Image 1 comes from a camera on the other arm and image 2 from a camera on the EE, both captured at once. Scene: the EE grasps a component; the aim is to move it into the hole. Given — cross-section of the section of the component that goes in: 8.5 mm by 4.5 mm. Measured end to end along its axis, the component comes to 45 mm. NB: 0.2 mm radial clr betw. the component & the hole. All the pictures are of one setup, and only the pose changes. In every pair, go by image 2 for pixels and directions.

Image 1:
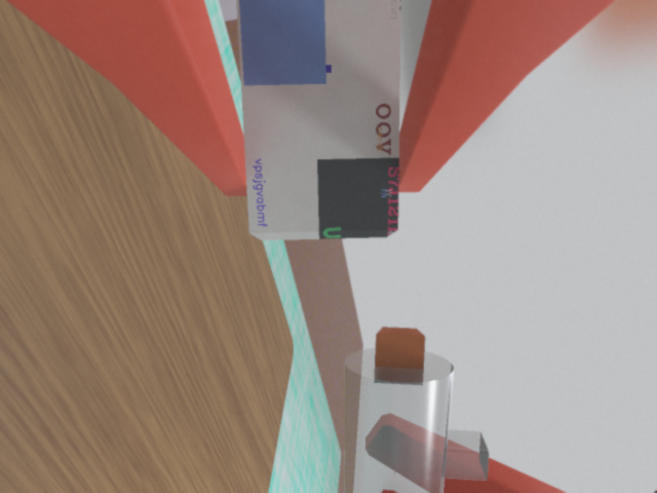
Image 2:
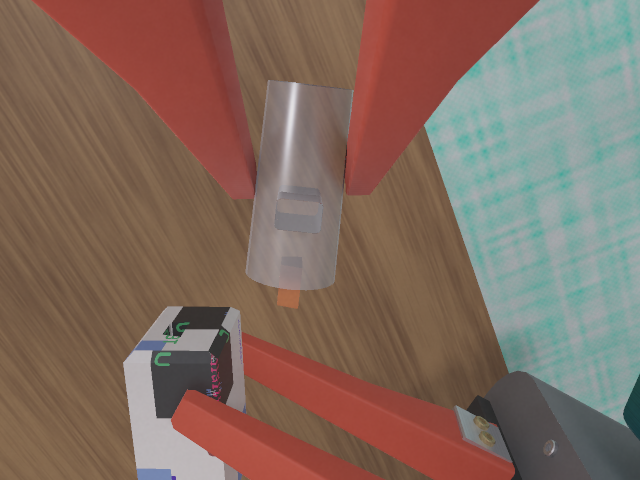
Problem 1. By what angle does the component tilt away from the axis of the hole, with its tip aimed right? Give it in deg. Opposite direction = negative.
-8

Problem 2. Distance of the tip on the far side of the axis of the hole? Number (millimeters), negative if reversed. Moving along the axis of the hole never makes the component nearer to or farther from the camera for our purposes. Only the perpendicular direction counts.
-18.2

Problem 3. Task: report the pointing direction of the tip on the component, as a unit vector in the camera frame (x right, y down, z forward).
[-0.11, 0.96, 0.24]

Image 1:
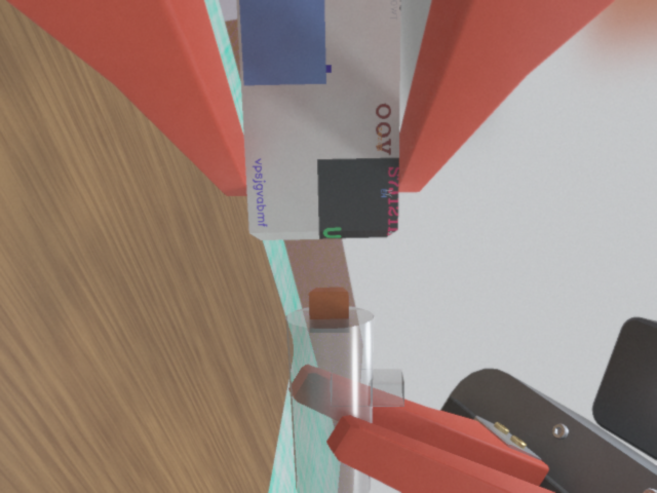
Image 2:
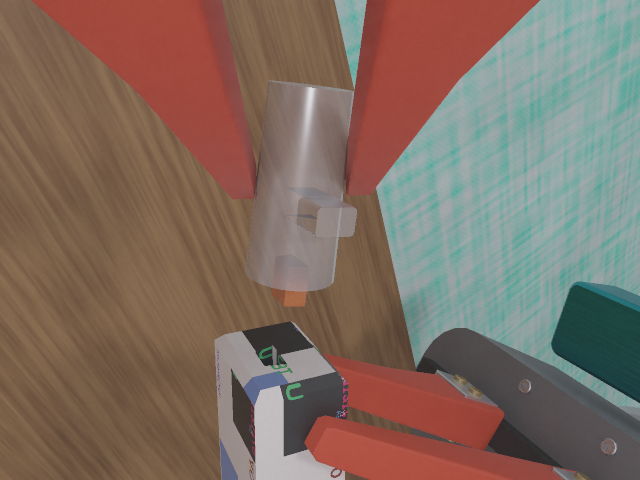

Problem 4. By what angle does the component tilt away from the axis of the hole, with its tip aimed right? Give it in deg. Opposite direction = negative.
-6

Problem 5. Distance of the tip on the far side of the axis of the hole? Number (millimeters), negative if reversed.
+1.8

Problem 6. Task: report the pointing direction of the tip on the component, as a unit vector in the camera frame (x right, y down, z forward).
[-0.12, 0.95, 0.28]

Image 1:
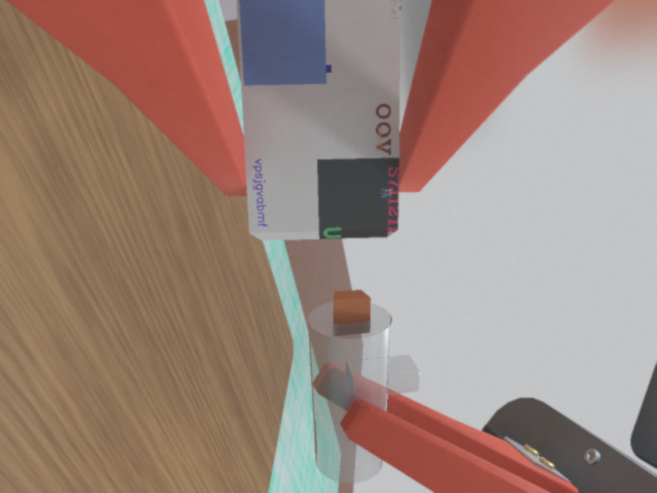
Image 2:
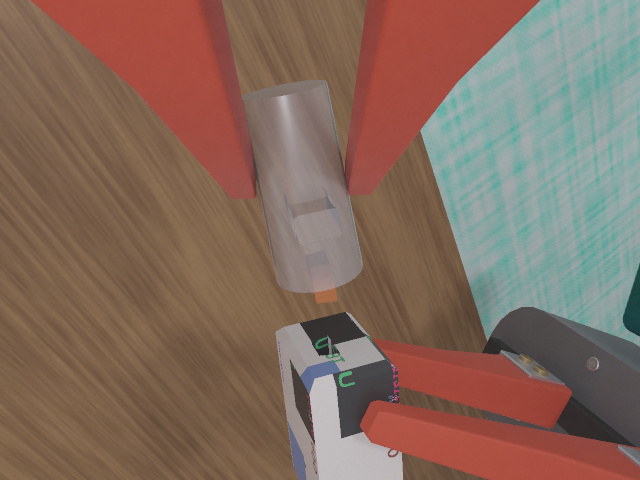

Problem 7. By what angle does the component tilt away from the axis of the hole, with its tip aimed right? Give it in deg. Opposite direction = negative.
+5

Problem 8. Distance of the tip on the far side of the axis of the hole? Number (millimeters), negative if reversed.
-4.3

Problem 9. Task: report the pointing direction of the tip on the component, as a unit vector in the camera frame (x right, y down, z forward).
[0.18, 0.91, 0.38]

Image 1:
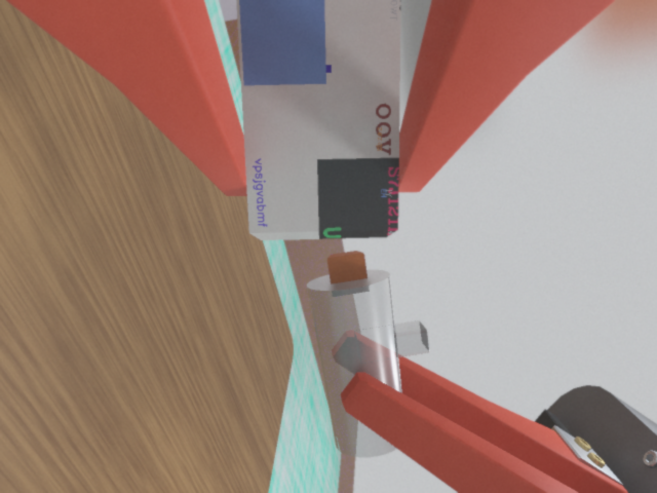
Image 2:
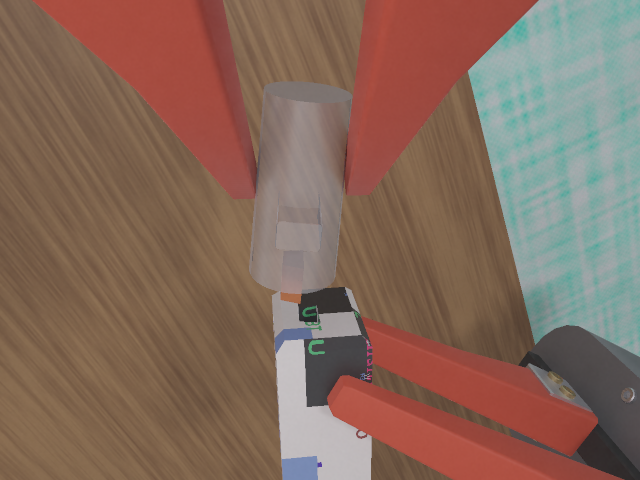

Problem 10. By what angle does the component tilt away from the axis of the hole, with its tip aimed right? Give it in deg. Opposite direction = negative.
-7

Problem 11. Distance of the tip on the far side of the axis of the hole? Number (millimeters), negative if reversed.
-3.7

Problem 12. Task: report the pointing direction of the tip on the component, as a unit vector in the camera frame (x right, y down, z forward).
[-0.10, 0.89, 0.45]

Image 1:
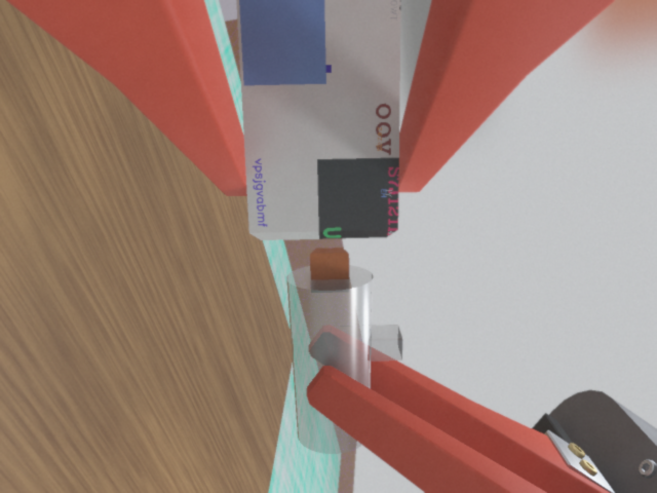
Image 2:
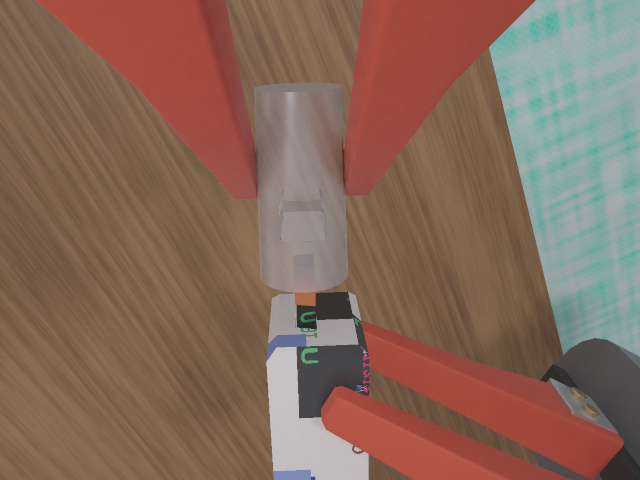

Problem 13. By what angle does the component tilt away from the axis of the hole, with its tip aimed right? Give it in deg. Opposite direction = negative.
0

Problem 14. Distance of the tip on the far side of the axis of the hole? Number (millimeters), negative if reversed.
0.0

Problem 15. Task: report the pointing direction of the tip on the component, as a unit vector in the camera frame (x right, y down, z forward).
[0.02, 0.94, 0.35]

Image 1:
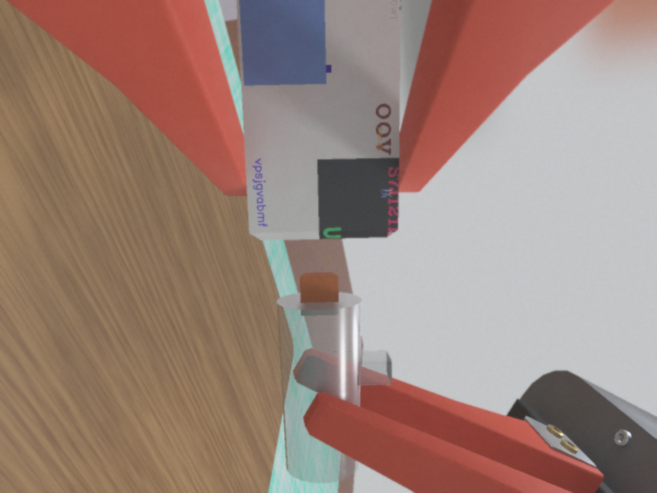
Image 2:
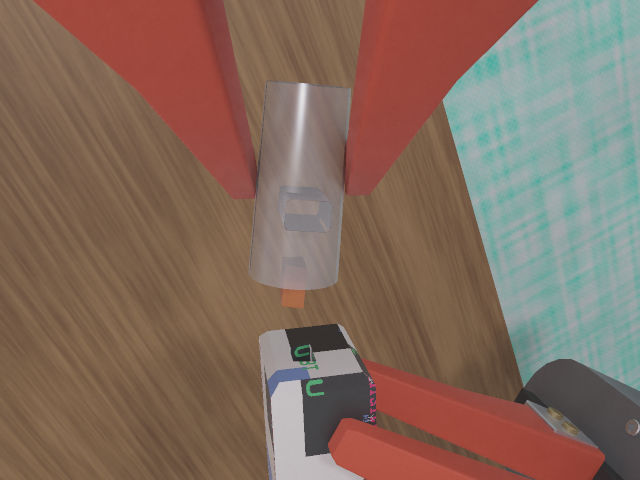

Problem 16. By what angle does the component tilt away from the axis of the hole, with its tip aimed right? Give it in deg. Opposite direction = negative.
-7

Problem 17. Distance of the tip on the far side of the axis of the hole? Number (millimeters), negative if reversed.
+2.3

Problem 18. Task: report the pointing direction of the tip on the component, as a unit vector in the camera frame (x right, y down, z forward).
[-0.09, 0.97, 0.24]
